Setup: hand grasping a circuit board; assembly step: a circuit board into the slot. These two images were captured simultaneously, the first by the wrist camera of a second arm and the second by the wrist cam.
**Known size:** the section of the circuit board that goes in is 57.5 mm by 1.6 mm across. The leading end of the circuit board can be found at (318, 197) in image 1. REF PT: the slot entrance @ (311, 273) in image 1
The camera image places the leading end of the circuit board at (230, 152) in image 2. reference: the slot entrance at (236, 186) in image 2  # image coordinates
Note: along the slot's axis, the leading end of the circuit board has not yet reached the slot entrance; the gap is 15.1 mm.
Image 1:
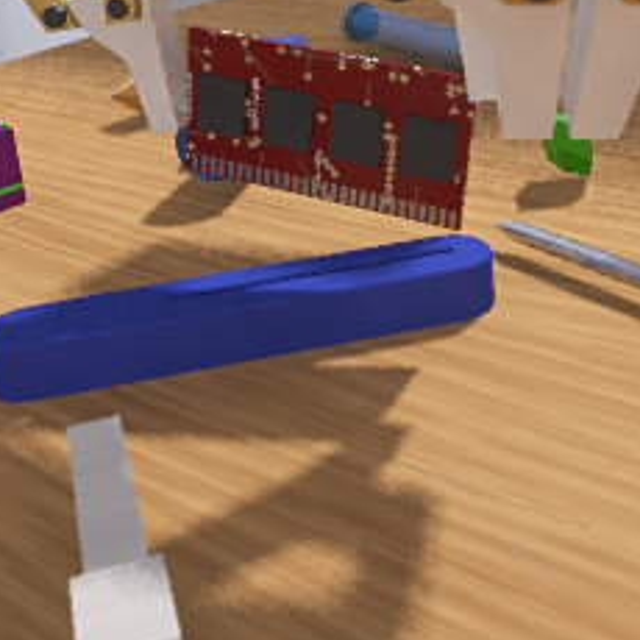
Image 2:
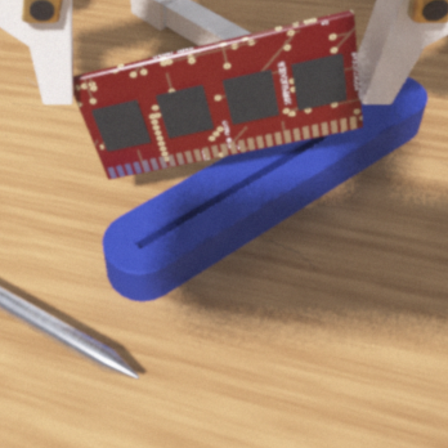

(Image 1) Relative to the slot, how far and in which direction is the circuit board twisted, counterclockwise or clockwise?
It's twisted 31° clockwise.

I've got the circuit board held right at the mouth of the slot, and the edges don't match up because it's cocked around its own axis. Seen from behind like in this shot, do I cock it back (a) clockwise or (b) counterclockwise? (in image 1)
b

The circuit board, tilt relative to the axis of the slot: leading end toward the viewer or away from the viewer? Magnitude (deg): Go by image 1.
7° away

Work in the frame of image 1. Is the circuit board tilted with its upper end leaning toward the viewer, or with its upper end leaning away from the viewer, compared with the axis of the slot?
Toward
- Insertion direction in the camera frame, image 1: [0.10, 0.96, 0.28]

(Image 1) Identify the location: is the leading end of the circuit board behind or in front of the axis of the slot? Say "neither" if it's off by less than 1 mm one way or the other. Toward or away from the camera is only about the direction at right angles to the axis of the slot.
Behind

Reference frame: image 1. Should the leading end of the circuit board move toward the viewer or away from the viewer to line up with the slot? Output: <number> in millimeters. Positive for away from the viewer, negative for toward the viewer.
-2
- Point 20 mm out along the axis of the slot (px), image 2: (239, 127)
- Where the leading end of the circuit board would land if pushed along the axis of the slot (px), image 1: (327, 267)
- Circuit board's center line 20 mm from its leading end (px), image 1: (324, 103)
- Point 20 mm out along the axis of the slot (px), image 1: (300, 179)

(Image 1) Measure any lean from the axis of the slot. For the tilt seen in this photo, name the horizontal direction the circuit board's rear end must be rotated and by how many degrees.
Left, 9°

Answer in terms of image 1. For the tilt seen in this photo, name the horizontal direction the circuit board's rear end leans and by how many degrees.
Right, 9°
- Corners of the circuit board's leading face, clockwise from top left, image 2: (111, 175), (356, 124), (359, 129), (112, 179)
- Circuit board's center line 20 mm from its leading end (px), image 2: (214, 86)

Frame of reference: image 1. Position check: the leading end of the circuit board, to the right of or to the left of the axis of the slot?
Right

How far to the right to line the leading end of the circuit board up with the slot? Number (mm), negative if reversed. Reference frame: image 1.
-3
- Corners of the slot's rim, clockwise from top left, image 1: (168, 296), (447, 247), (450, 251), (168, 300)
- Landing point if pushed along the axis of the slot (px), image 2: (229, 196)
